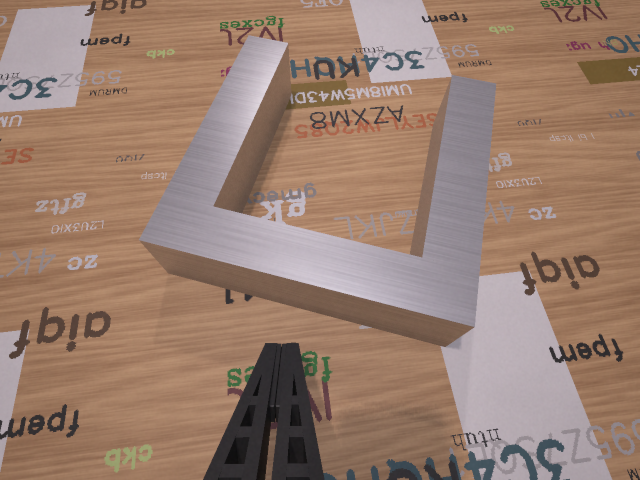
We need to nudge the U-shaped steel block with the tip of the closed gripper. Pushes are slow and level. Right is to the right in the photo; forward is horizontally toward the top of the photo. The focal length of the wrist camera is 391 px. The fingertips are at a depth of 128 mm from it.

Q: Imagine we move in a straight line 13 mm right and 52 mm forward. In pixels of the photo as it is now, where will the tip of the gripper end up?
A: (322, 213)

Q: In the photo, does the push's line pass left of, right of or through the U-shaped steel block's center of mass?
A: Through it

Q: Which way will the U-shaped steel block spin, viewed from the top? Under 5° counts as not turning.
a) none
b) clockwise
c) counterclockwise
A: a

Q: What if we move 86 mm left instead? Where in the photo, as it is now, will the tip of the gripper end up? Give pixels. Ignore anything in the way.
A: (18, 349)

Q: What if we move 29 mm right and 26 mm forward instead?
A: (364, 276)
